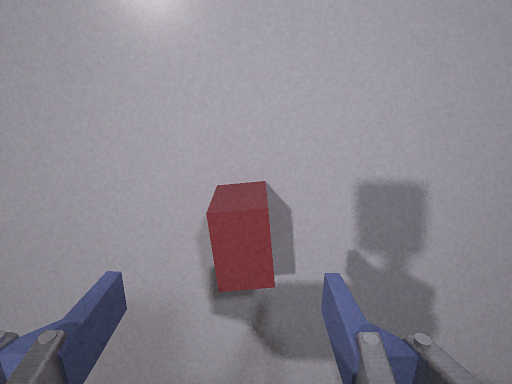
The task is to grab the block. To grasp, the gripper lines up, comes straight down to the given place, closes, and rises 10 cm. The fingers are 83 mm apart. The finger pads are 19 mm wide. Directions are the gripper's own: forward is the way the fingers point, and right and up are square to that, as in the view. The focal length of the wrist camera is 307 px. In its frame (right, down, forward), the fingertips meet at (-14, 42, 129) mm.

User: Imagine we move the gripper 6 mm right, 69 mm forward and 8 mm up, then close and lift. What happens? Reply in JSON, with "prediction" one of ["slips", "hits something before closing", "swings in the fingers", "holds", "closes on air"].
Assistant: {"prediction": "holds"}

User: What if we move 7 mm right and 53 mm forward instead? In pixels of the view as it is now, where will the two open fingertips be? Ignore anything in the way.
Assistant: (172, 233) and (315, 234)

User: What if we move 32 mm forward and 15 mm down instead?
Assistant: (152, 276) and (308, 277)
